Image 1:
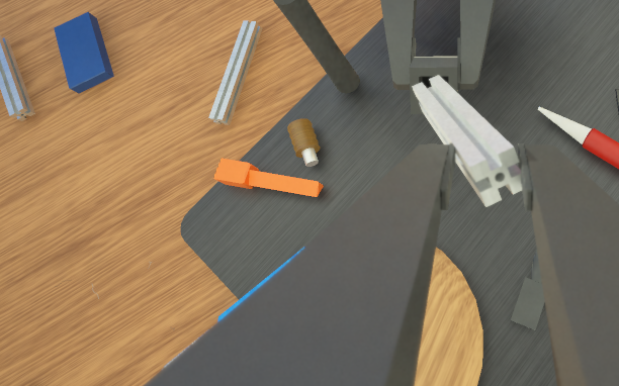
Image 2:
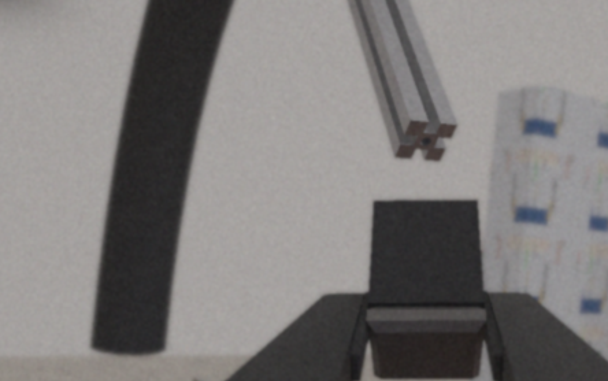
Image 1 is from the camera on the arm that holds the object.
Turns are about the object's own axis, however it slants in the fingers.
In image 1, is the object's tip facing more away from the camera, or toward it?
Away
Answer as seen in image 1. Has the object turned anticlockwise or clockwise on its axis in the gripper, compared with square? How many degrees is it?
Anticlockwise, 20.3 degrees
